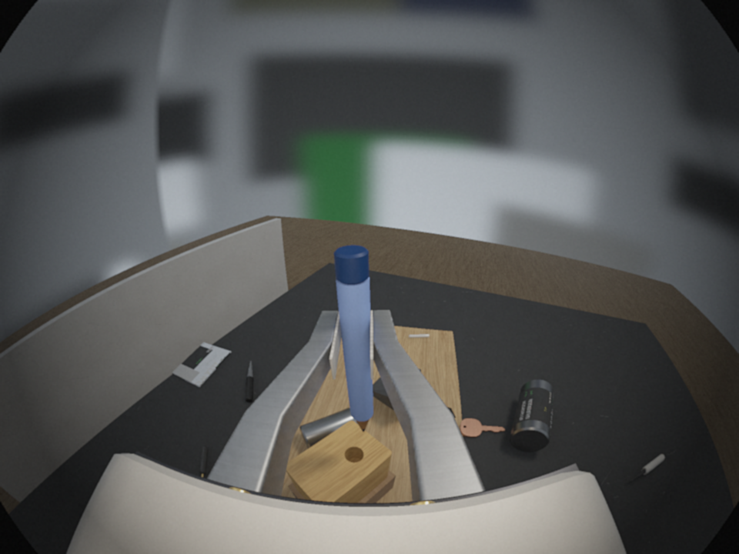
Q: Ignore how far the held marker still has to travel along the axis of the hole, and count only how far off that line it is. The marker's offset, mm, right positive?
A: 7.2 mm
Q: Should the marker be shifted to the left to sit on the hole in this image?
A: Yes
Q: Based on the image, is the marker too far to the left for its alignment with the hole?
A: No
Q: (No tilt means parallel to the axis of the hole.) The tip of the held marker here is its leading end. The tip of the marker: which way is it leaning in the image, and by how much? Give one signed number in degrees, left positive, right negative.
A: -2.5°
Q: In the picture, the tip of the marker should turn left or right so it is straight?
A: left
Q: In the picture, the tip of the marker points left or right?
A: right
